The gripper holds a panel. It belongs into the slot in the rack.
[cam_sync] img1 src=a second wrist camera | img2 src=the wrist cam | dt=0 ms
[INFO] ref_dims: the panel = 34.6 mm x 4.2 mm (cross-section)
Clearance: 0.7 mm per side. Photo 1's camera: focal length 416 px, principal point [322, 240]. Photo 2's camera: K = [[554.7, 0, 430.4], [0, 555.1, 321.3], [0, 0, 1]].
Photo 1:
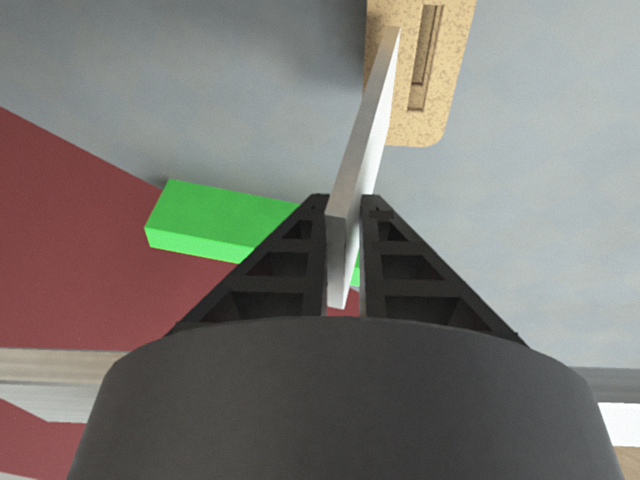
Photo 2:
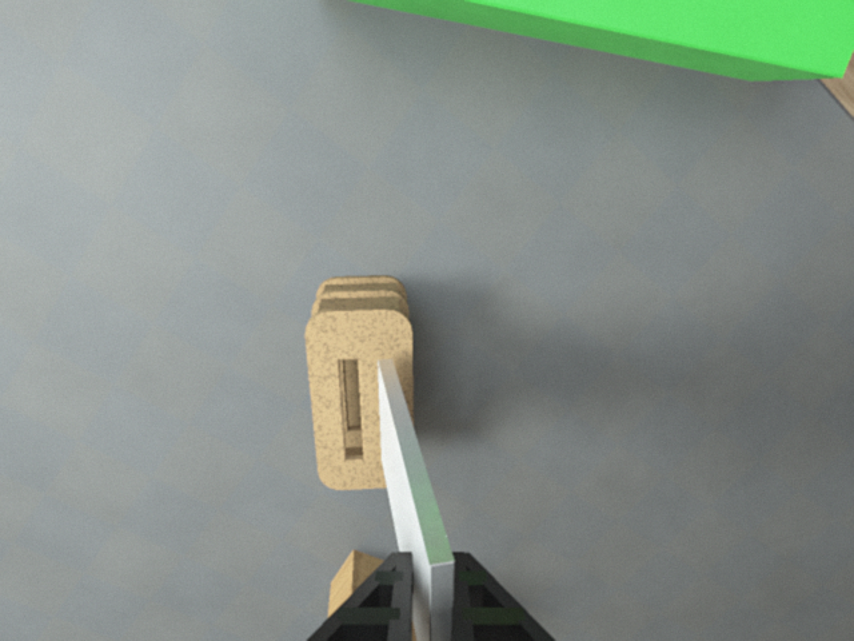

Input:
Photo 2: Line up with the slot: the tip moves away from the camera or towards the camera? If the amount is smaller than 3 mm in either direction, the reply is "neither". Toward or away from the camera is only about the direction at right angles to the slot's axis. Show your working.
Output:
Photo 2: tip at [386, 410], slot at [351, 412]
Photo 1: tip at [387, 80], slot at [422, 64]
Let g be the gap along the axis, d the offset away from photo 2's camera, and s the offset to the right in photo 2
s ≈ 10.6 mm
In photo 2 it looks -1.1 mm out along the axis: 0.52 g + 0.85 d - 0.05 s = -1.1
In photo 1 it looks 3.5 mm out along the axis: 0.49 g - 0.85 d - 0.22 s = 3.5
Solving: g = 5.2 mm, d = -3.9 mm
Answer: away
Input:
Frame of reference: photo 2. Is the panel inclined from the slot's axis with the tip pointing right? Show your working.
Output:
Tip at [386, 410]
50 mm back along its center line: [415, 530]
If it were straight, that would be at [389, 531]
The difference has a component of 25.5 px right
At about 4.58 px/mm, that's 25.5 / 4.58 = 5.6 mm
Its rear end leans asin(5.6 / 50) = 6° that way, so its tip points left
Answer: no
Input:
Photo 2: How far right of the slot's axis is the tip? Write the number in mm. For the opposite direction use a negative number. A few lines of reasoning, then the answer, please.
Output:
Tip at [386, 410], slot at [351, 412]
Gap along the axis ≈ 5.2 mm
Pushed straight in, it lands at [386, 401]
Its miss has a component of 34.3 px right
Scale that way ≈ 3.25 px/mm
Offset = 34.3 / 3.25 = 10.6 mm
Answer: 10.6
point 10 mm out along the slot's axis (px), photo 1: [423, 81]
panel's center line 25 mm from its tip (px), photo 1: [374, 126]
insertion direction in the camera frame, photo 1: [0.13, -0.78, 0.61]
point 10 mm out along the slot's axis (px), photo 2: [350, 430]
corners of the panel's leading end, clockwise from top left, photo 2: [377, 359], [392, 358], [395, 457], [381, 459]
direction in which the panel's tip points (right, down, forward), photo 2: [-0.20, -0.38, 0.91]
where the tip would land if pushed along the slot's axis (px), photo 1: [388, 71]
